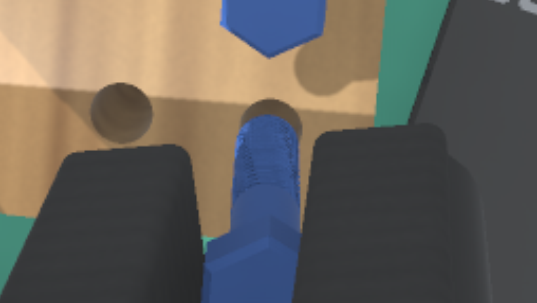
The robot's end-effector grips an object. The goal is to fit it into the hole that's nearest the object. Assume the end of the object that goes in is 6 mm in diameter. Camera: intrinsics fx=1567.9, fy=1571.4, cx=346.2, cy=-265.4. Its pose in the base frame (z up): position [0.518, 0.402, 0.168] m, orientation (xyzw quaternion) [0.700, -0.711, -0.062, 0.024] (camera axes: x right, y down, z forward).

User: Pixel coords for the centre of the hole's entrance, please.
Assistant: (270, 129)
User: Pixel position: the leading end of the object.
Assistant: (267, 143)
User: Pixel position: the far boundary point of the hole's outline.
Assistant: (262, 158)
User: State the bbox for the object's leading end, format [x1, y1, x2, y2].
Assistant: [236, 114, 298, 172]
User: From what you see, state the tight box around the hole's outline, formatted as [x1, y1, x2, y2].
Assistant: [239, 98, 302, 159]
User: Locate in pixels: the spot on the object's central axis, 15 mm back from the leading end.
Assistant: (265, 217)
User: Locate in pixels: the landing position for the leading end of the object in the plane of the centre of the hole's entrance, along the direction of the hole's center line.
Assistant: (275, 112)
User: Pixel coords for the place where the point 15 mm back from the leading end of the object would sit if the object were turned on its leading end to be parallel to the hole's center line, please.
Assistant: (248, 210)
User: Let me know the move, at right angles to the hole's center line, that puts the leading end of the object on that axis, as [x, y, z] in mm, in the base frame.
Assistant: [-1.7, 0.5, 0.0]
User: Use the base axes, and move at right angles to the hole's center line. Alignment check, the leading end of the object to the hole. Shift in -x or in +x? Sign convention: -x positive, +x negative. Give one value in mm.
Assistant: +2
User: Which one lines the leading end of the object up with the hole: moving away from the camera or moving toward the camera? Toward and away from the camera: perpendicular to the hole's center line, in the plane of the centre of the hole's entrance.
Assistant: away
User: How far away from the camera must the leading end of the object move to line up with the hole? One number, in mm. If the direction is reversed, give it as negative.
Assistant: +2
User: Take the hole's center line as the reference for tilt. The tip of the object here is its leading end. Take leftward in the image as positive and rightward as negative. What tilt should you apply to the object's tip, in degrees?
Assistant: -6°
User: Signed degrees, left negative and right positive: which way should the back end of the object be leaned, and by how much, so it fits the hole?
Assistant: -6°
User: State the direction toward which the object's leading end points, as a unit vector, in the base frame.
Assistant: [0.04, 0.09, -0.99]
